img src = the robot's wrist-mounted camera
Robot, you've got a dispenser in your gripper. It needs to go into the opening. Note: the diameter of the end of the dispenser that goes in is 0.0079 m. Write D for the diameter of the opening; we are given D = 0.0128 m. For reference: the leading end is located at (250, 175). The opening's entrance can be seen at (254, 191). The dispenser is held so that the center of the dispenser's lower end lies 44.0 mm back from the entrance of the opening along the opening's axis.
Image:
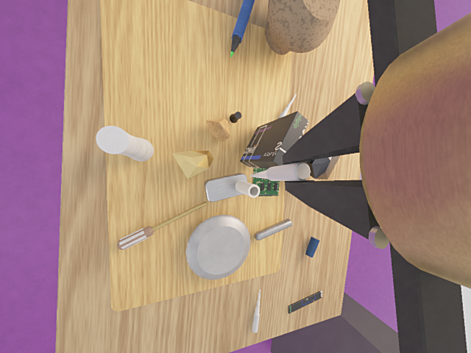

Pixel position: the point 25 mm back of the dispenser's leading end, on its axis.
(260, 175)
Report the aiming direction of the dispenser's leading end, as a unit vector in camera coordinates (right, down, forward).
[-0.26, 0.03, 0.96]
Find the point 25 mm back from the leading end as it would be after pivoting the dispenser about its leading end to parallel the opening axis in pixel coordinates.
(263, 178)
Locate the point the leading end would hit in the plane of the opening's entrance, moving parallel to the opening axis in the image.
(235, 173)
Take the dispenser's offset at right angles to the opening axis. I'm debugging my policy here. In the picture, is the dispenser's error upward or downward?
Upward
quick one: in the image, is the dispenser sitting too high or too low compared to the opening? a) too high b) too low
a
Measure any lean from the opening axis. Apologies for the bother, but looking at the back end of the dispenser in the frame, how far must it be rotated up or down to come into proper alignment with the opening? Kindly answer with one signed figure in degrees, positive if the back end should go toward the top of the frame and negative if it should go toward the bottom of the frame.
-5°
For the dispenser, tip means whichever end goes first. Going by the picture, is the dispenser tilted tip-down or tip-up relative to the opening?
tip-down
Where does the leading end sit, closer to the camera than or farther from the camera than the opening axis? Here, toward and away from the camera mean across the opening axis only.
closer
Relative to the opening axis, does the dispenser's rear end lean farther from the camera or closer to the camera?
closer
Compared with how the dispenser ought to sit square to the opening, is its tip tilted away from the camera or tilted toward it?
Away from the camera
